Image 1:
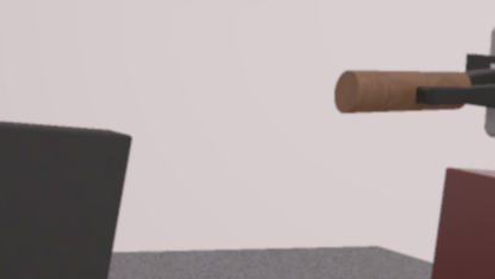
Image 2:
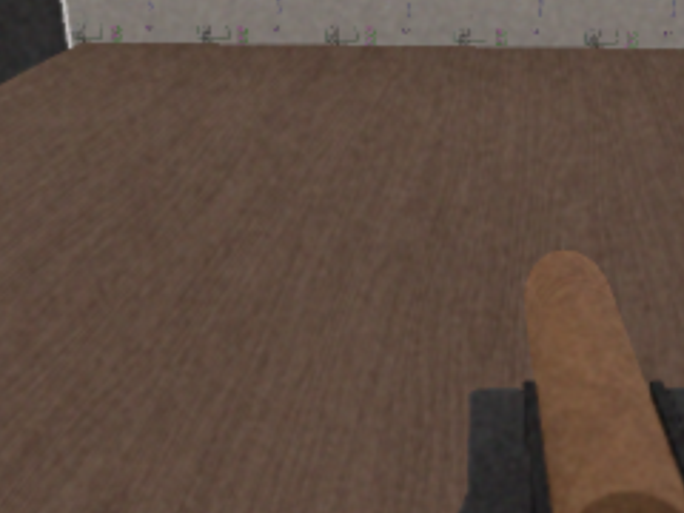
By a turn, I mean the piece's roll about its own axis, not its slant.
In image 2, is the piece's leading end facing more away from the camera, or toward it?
Away
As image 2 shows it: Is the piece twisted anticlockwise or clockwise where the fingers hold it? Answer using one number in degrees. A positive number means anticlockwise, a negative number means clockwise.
+15
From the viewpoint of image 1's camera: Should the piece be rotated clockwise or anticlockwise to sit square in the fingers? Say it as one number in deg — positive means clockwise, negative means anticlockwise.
-15
